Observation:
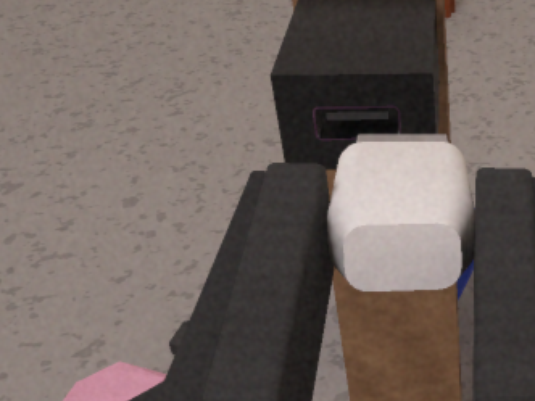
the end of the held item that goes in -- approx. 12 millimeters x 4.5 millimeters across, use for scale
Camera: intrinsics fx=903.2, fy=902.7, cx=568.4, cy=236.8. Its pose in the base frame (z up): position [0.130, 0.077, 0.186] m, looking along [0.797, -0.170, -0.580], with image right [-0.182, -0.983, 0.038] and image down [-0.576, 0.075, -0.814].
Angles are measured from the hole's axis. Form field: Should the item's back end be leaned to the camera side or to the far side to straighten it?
The back end should be leaned 13° to the far side.

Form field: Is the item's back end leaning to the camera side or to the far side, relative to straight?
The back end leans 13° to the camera side.

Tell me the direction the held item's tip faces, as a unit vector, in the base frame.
[0.97, -0.02, -0.23]

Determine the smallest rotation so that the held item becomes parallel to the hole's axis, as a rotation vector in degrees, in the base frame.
[-1, -13, -3]

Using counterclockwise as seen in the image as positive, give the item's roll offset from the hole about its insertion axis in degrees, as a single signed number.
-2

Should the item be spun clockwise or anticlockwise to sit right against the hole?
anticlockwise

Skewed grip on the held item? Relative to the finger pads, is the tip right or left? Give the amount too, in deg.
Left, 4°

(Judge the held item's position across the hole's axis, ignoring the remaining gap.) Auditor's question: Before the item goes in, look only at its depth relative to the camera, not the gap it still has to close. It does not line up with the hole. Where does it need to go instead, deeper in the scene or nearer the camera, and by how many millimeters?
Deeper in the scene, 8.2 mm

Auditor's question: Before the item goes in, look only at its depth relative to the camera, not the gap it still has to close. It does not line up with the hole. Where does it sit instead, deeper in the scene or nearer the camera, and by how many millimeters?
Nearer the camera, 8.2 mm

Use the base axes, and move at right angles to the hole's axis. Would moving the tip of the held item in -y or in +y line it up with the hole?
+y

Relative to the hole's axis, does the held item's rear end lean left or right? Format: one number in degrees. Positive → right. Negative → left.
1

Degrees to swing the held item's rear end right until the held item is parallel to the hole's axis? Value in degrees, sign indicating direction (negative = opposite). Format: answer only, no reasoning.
-1

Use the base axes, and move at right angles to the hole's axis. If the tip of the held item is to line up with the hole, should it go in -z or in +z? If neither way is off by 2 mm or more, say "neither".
-z

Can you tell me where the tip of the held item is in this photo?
(402, 149)

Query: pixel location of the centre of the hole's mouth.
(357, 123)

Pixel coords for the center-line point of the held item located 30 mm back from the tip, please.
(403, 231)

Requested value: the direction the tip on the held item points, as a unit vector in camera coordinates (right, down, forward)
[-0.17, -0.38, 0.91]

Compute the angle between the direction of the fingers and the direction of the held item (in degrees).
21°

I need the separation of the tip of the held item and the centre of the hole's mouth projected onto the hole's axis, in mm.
20.3 mm

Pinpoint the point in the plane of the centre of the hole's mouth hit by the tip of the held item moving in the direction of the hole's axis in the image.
(408, 83)
